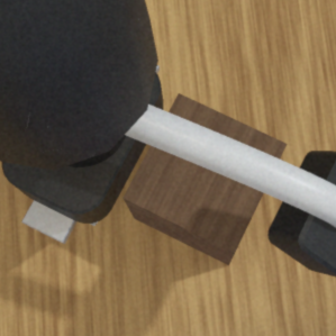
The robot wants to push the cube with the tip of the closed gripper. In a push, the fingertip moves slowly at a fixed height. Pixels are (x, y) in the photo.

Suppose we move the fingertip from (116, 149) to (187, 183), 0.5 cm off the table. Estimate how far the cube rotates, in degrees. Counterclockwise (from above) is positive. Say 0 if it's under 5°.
0
